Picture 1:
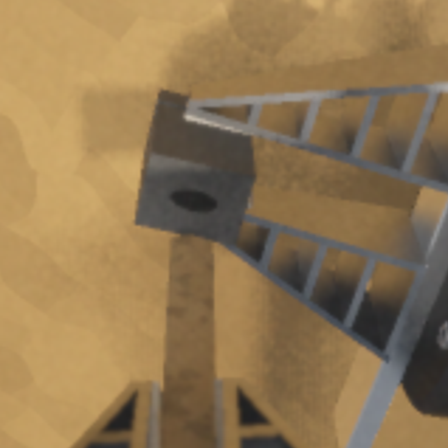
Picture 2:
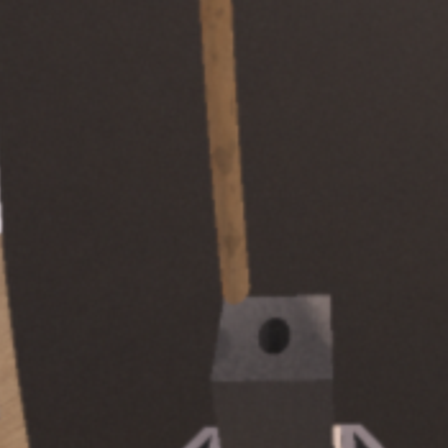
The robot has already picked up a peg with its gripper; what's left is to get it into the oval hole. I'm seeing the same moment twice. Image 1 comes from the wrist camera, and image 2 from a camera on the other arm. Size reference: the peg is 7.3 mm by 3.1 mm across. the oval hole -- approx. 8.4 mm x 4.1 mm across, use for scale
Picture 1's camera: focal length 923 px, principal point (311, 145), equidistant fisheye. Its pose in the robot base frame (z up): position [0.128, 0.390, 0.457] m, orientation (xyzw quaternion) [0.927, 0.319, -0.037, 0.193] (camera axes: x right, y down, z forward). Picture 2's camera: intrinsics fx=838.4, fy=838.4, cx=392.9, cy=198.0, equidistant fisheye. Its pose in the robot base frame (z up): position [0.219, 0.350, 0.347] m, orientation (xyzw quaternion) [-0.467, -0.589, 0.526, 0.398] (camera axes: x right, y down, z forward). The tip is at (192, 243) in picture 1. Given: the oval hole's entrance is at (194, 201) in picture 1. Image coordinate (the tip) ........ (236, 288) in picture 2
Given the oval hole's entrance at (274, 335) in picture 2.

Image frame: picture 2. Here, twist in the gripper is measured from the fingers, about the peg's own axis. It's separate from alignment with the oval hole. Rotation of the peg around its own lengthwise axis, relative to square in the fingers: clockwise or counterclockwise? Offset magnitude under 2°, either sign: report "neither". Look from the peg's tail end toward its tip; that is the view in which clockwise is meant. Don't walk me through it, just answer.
clockwise
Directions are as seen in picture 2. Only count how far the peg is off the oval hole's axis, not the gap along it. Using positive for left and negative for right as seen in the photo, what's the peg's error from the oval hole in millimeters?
+4.2 mm
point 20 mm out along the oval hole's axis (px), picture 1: (193, 260)
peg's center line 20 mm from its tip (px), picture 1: (190, 311)
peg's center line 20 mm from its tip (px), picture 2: (223, 131)
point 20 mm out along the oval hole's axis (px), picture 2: (265, 189)
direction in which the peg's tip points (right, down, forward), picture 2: [-0.01, 0.91, 0.42]
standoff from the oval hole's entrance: 7.4 mm
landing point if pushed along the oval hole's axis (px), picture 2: (240, 339)
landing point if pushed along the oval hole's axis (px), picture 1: (192, 222)
